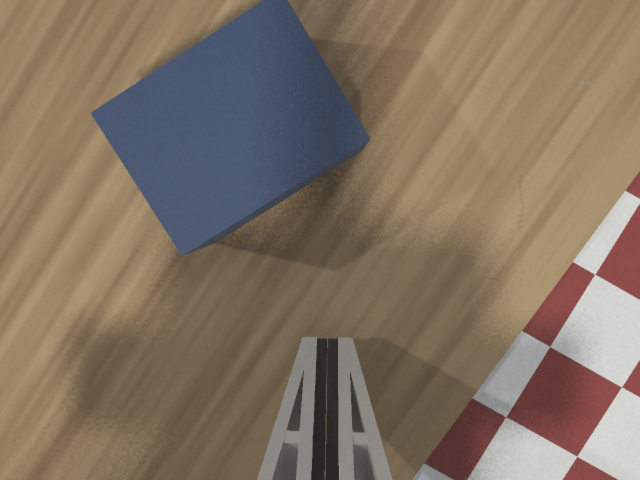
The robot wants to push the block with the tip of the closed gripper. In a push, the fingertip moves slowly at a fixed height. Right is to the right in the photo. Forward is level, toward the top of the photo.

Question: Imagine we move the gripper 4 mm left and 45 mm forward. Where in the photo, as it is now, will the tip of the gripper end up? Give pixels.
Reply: [309, 149]

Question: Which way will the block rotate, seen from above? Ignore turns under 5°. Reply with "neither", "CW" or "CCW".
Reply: CCW
